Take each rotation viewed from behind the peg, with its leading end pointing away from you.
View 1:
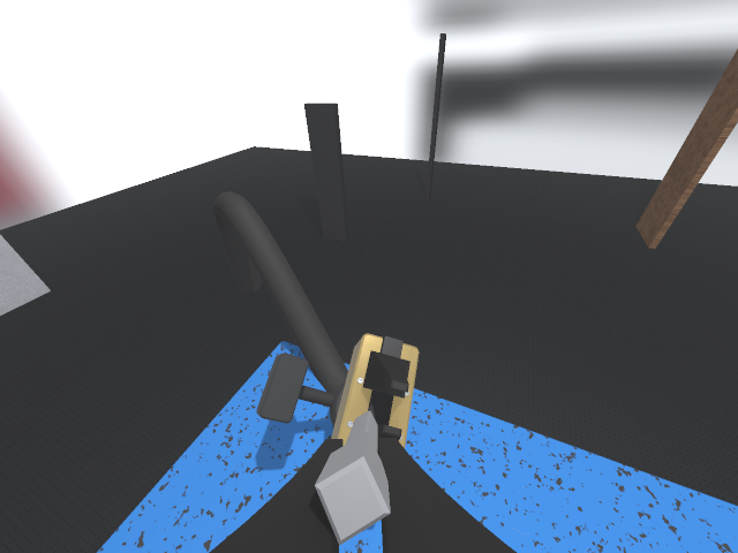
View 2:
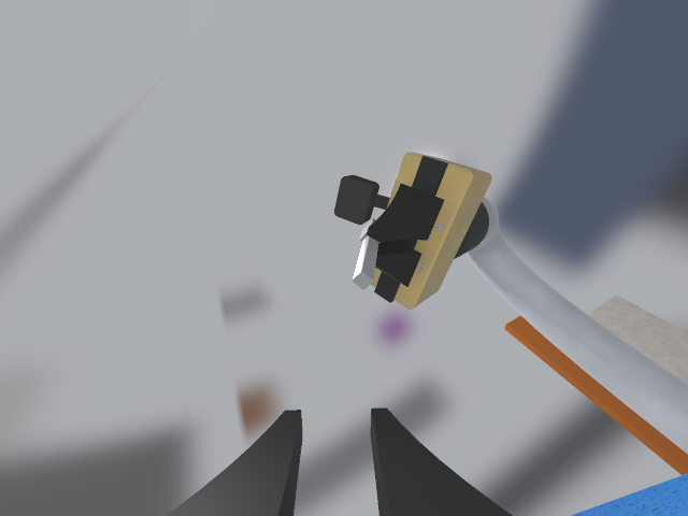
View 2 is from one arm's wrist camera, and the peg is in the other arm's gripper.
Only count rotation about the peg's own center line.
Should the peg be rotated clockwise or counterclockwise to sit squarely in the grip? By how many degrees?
clockwise, 27°
